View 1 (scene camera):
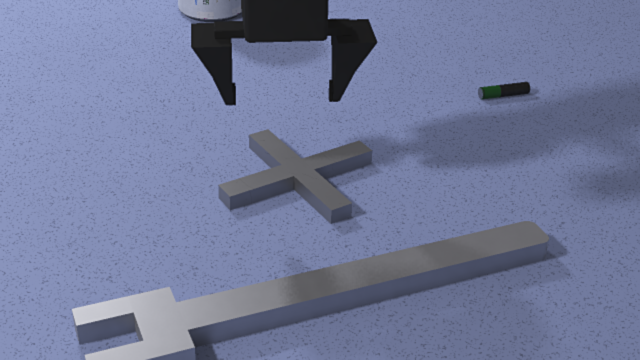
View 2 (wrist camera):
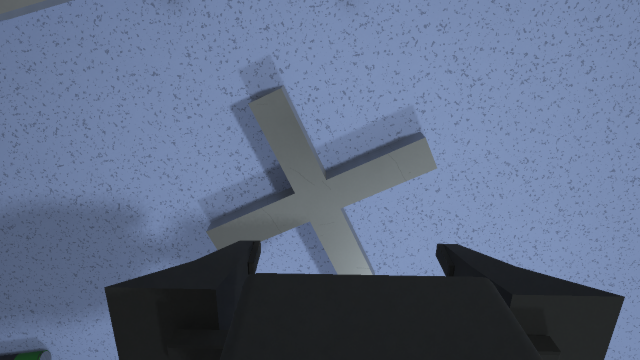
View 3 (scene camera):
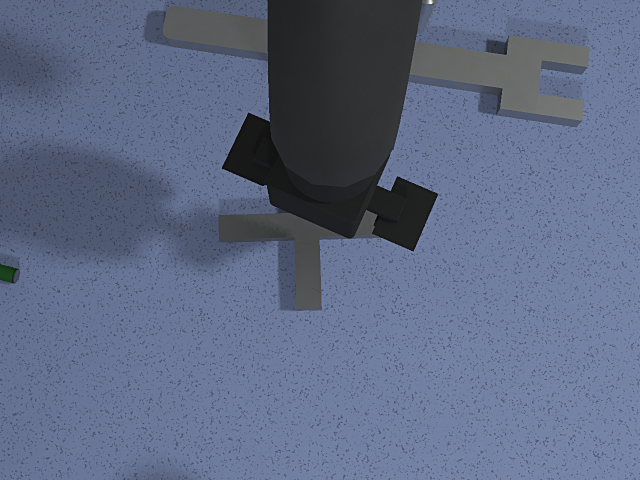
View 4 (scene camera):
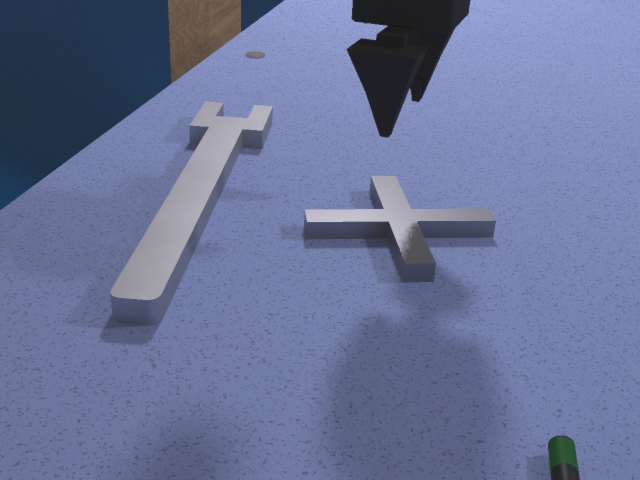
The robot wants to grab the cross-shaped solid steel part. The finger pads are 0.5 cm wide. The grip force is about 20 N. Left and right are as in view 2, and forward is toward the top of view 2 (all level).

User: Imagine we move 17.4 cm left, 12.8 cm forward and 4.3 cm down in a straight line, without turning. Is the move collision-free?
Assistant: Yes.
